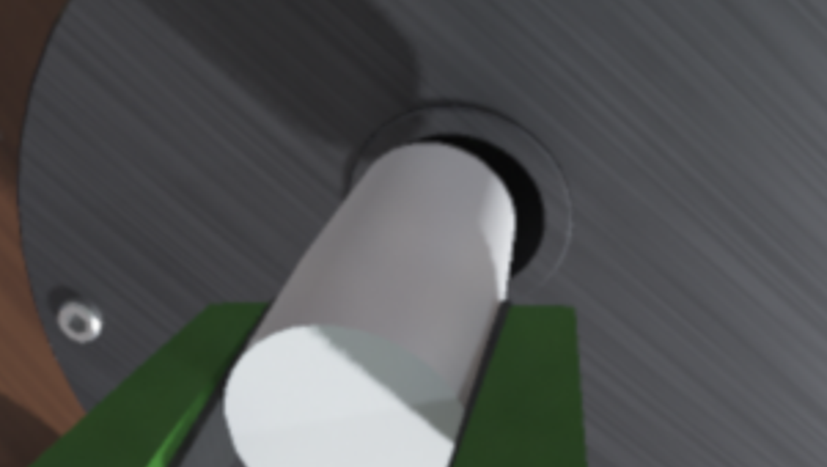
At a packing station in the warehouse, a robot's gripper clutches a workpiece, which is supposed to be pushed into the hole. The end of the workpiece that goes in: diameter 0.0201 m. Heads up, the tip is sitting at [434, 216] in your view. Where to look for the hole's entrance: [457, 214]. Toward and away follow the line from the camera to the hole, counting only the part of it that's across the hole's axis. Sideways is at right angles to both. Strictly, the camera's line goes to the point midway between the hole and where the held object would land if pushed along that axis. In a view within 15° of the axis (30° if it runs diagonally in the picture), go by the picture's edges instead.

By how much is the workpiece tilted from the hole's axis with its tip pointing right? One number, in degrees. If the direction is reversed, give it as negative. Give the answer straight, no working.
0
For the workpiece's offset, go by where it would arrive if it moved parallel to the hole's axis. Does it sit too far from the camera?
No.
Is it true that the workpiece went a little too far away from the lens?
No
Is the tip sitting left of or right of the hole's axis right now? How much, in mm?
2.3 mm left
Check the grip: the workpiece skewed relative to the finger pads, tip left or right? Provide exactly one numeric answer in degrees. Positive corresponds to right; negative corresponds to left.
0
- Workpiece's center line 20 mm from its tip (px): [391, 321]
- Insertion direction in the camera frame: [0.00, -0.50, 0.87]
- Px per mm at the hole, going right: 8.7
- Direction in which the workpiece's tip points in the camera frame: [0.00, -0.50, 0.87]
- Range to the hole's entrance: 14.4 cm
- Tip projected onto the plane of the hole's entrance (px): [451, 176]
